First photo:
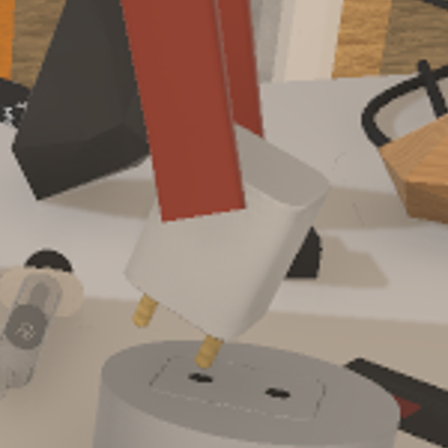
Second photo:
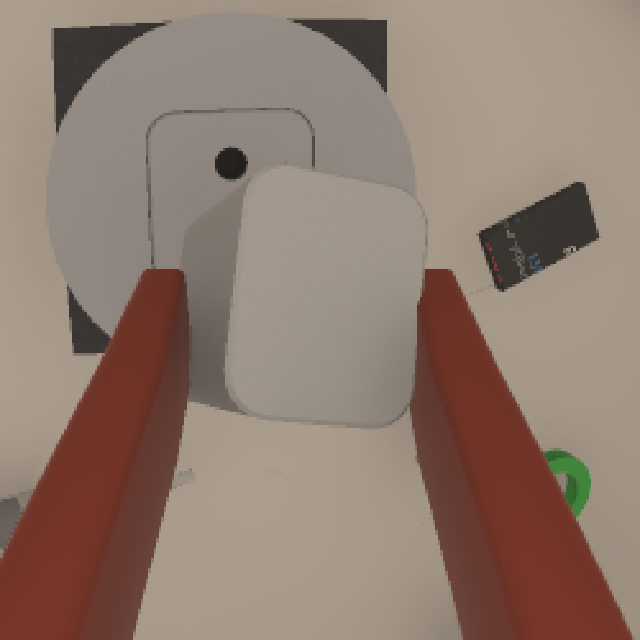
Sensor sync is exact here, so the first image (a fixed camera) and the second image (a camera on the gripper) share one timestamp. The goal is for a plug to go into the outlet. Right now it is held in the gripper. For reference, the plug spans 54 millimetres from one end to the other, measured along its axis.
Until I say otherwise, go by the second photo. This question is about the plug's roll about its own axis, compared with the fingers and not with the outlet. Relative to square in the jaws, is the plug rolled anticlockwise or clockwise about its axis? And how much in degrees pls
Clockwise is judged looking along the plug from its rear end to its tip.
clockwise, 6°

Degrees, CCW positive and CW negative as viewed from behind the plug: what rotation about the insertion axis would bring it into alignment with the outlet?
12°

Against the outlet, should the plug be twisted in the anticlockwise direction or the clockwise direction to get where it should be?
anticlockwise

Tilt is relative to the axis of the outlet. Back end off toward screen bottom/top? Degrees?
Toward screen top, 18°

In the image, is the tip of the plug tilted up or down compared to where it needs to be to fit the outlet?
down

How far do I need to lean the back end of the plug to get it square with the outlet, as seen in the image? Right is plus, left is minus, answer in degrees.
-11°

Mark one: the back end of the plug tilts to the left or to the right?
right

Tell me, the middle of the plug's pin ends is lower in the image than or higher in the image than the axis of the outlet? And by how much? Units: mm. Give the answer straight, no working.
lower, 19 mm

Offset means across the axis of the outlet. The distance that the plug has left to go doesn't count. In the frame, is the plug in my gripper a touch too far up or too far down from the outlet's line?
down
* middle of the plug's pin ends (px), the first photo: (170, 343)
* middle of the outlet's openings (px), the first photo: (239, 385)
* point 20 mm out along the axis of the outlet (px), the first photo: (251, 308)
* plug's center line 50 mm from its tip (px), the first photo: (251, 175)
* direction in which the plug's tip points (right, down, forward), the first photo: [-0.27, 0.75, 0.60]
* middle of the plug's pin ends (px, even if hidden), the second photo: (225, 317)
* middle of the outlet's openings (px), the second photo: (232, 213)
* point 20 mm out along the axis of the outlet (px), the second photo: (241, 230)
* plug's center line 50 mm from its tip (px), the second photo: (322, 298)
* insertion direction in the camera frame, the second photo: [-0.15, -0.25, 0.96]
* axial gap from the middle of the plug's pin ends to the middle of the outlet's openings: 7 mm
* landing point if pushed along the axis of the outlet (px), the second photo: (223, 308)
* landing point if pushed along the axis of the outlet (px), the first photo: (166, 368)
